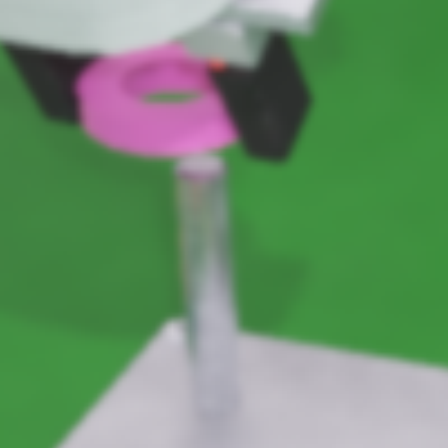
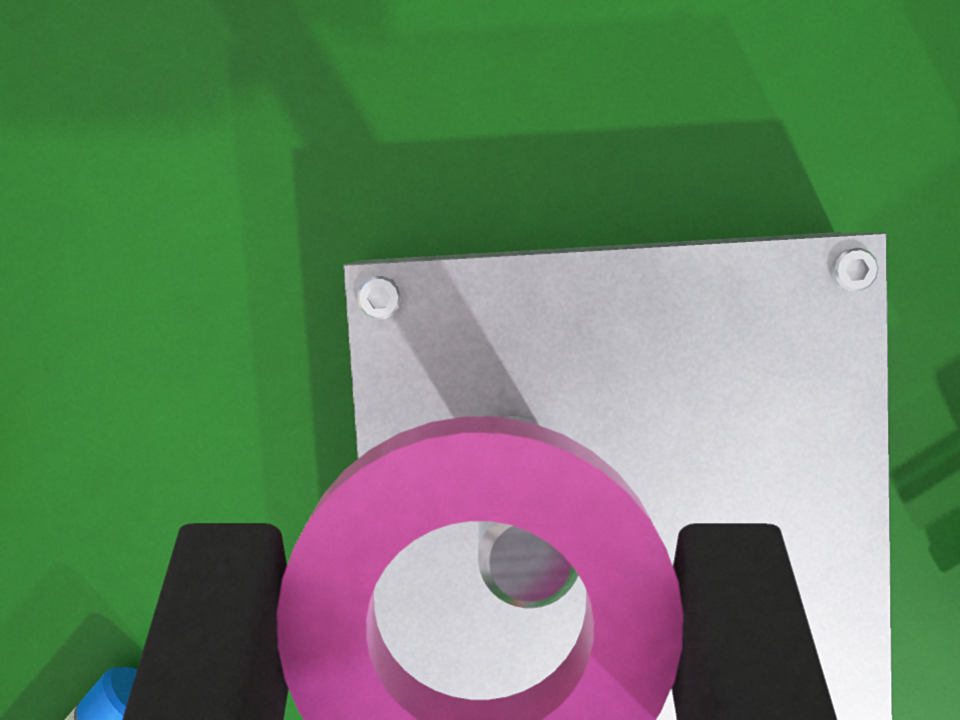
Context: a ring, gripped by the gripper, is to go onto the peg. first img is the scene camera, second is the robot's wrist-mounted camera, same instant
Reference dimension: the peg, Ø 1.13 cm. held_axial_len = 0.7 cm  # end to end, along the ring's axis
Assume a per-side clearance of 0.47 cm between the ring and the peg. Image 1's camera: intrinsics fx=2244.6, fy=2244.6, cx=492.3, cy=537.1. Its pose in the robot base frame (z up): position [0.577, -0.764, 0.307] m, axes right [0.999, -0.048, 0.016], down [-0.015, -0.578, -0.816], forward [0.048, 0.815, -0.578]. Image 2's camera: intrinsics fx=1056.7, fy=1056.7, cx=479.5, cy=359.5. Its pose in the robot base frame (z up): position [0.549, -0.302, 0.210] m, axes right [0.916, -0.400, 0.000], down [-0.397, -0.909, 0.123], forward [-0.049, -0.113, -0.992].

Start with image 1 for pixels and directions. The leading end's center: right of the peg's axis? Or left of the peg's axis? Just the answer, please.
Left

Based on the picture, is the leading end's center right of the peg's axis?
No

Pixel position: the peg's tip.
(201, 163)

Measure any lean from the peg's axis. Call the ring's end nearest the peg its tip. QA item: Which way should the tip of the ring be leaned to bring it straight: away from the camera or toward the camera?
The tip should be leaned 2° toward the camera.

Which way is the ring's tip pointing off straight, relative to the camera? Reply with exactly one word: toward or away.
away

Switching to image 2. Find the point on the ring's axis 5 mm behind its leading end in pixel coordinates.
(479, 620)

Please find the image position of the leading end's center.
(480, 600)

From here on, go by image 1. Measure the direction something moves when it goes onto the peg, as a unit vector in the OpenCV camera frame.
[-0.02, 0.82, 0.58]

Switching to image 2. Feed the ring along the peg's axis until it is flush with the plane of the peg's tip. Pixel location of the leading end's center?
(480, 566)

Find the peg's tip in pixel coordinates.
(530, 562)

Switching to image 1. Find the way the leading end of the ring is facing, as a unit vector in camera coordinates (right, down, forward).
[0.00, 0.80, 0.61]

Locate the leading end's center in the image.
(173, 113)

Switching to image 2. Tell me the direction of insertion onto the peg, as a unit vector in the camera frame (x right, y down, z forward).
[0.00, -0.12, 0.99]

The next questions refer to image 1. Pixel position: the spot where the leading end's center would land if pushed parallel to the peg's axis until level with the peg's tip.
(176, 160)

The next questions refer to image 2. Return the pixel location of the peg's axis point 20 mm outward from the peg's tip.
(541, 632)

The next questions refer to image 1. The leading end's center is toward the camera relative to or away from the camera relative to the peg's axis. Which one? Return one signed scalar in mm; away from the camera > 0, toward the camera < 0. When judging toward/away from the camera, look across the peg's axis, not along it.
2

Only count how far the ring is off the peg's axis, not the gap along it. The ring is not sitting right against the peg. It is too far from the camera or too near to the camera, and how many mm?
Too far from the camera, by 2 mm.

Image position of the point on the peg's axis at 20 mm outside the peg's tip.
(195, 73)

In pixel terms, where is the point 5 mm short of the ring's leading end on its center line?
(171, 91)

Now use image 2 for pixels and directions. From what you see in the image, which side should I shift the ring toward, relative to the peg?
The right
